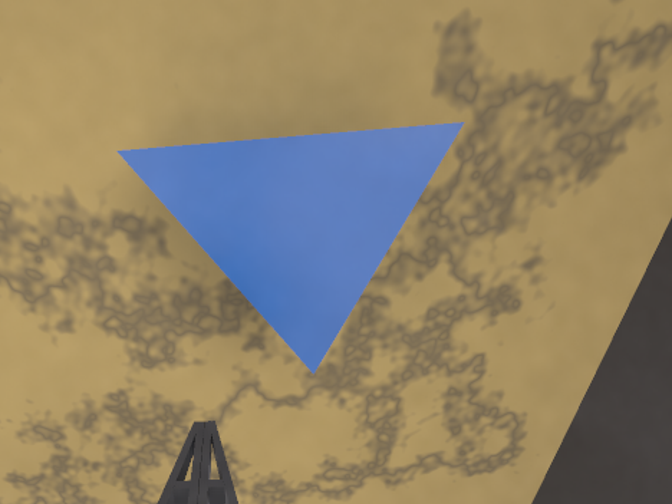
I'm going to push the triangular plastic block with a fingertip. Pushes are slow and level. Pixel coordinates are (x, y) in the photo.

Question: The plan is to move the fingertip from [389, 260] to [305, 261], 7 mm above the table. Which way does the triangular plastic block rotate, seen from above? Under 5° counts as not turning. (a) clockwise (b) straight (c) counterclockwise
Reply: a

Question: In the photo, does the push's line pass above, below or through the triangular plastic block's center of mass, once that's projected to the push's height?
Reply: Below it
